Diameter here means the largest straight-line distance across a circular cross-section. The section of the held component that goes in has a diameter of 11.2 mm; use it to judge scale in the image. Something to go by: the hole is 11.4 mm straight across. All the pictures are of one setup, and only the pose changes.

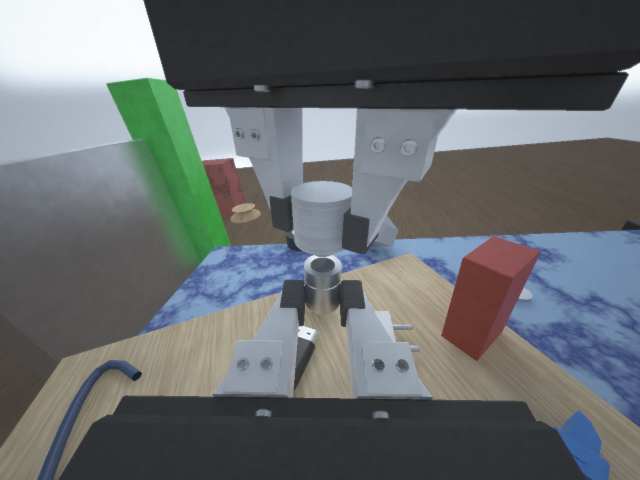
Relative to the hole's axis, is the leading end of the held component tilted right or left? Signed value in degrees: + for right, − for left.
0
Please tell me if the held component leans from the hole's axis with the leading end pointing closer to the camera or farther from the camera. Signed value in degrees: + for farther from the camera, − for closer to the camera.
0
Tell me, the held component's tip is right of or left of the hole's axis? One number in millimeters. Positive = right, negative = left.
-0.1

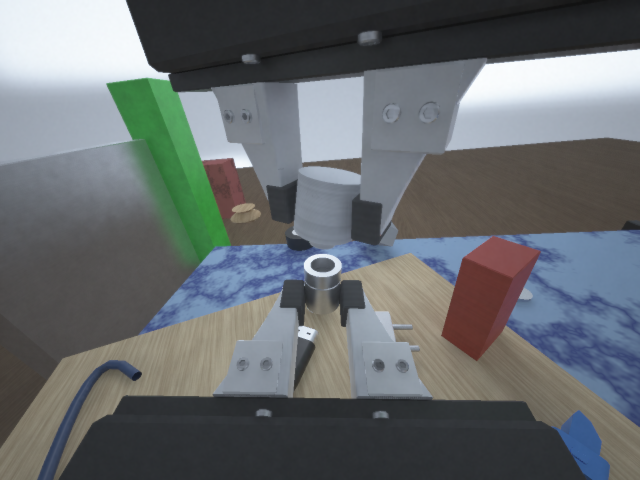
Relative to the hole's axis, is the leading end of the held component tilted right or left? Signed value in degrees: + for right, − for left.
-8
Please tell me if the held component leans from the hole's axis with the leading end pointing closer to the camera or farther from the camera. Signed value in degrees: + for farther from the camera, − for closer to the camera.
-3
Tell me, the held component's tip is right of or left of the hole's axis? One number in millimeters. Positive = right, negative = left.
-0.3

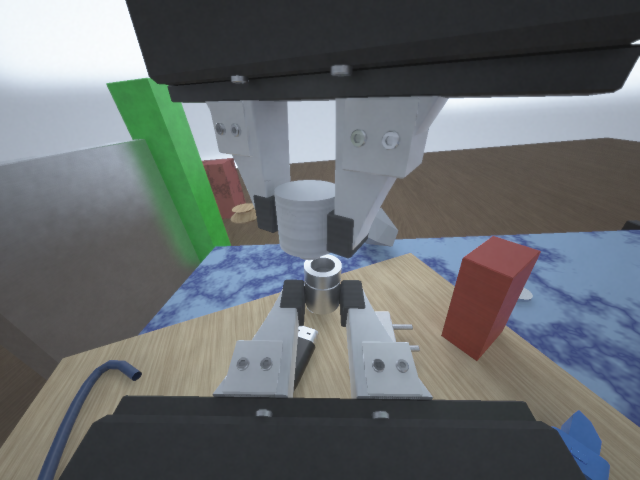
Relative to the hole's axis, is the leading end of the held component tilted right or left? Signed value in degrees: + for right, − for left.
0
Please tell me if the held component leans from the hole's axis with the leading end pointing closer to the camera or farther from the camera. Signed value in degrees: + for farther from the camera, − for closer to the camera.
-1
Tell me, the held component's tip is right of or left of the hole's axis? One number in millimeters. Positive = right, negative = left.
-5.6

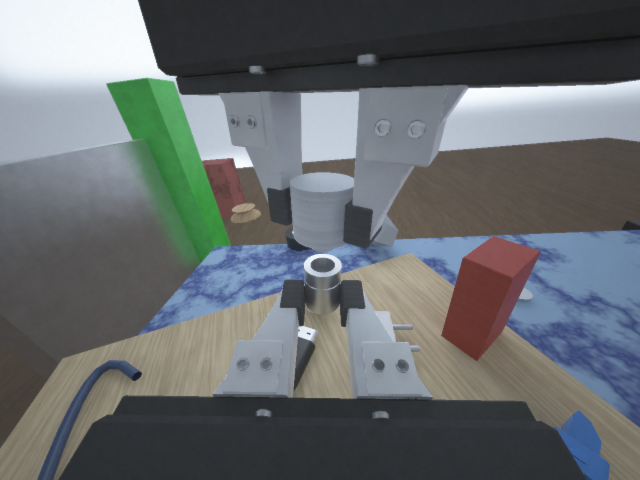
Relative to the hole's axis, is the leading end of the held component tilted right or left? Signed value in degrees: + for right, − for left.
0
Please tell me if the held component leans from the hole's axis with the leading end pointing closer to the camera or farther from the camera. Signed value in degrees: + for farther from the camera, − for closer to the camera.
0
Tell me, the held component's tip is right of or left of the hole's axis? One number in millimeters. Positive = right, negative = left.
0.0

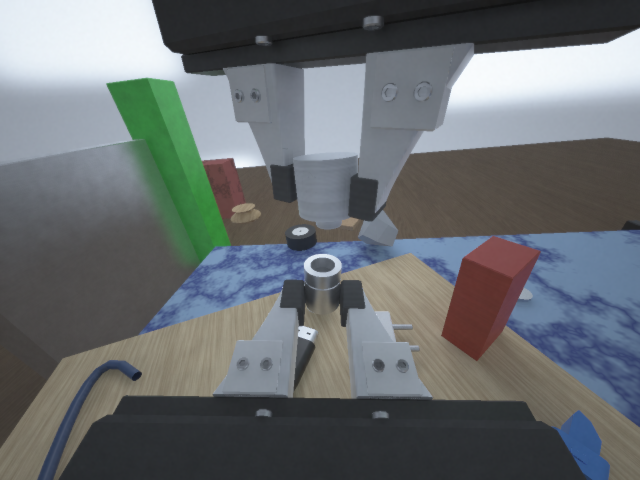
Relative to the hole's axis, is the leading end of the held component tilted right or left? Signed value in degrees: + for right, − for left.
4
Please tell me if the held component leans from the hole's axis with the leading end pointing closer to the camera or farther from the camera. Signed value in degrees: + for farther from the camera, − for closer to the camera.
-5
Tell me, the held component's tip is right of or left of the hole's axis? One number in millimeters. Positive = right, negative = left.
2.6

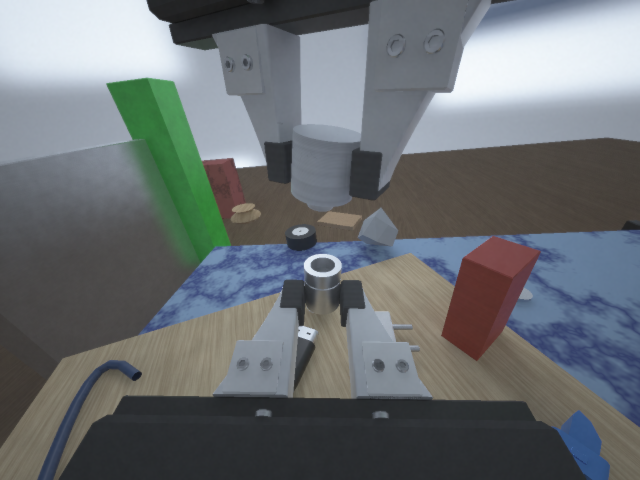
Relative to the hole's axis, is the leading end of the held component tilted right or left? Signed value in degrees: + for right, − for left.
-6
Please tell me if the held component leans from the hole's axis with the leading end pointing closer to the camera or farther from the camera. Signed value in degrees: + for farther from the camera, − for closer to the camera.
6
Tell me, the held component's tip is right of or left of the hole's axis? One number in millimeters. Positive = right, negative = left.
-1.2

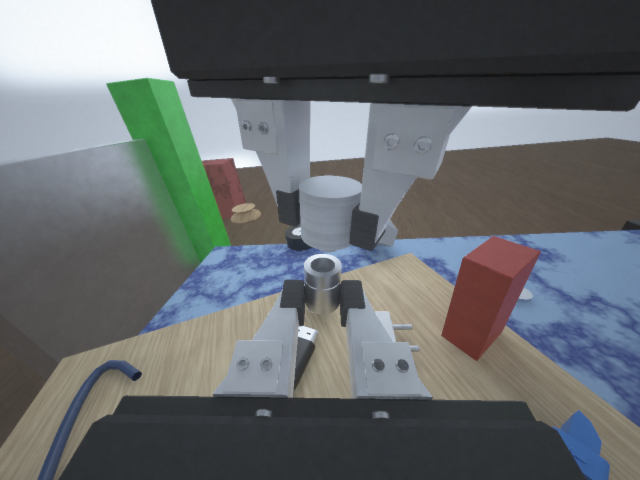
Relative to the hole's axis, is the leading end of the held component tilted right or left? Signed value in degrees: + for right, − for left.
-1
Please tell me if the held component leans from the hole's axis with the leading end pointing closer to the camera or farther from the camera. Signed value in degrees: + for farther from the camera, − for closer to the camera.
2
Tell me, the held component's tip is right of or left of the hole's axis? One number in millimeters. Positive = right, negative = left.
2.6
